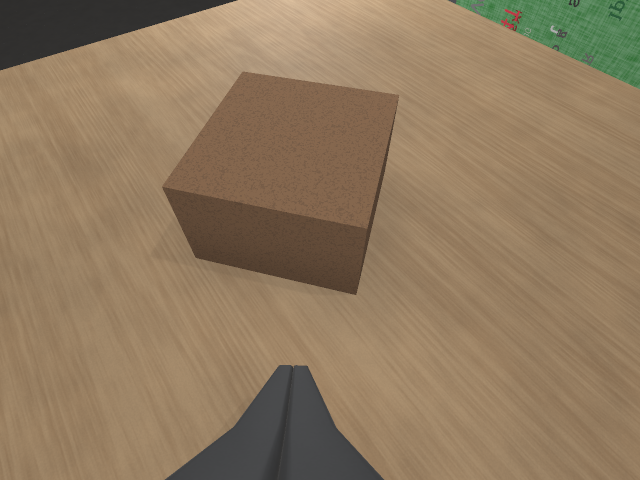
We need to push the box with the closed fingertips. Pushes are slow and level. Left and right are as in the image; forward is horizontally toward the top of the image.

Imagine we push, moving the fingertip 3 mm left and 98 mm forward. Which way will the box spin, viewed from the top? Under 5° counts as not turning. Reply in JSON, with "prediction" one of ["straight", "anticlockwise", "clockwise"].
{"prediction": "straight"}

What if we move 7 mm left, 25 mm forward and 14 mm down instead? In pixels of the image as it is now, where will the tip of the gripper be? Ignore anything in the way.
[281, 326]
